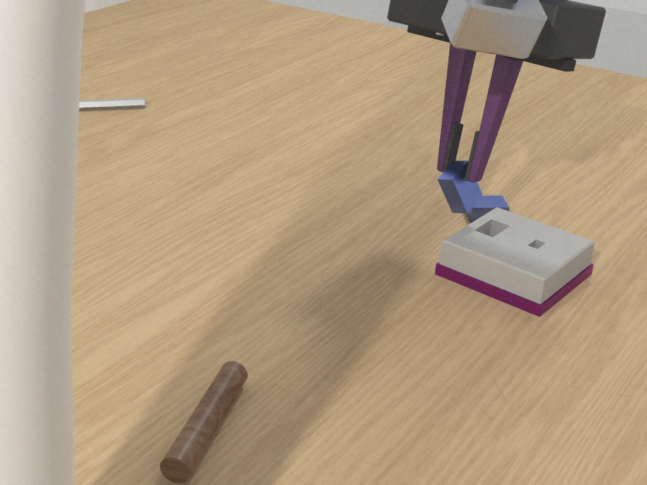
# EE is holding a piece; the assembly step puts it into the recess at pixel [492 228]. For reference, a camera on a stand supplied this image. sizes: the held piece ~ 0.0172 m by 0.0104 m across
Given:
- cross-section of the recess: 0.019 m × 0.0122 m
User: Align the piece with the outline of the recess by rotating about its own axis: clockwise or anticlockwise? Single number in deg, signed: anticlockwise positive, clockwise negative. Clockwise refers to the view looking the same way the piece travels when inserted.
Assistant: 0

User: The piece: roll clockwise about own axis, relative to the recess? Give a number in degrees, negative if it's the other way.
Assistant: 0

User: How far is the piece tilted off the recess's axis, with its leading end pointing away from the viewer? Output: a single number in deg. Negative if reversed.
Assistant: 10

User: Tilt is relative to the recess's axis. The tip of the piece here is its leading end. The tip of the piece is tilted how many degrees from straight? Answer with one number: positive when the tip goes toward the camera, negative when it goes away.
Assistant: -10°

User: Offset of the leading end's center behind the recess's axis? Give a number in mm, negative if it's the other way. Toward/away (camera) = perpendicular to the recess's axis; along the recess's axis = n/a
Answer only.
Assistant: 0

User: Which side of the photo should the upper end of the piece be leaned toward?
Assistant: The right.

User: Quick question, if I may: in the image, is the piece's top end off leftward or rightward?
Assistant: It is off 25° leftward.

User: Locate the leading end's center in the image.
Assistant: [467, 203]

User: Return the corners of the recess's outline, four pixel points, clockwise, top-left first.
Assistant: [474, 230], [491, 219], [510, 225], [493, 237]

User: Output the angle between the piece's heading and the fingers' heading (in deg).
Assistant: 37

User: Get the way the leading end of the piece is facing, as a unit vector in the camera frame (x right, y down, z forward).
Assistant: [0.41, 0.77, 0.49]

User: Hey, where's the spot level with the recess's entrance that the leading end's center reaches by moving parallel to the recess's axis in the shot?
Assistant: [465, 224]
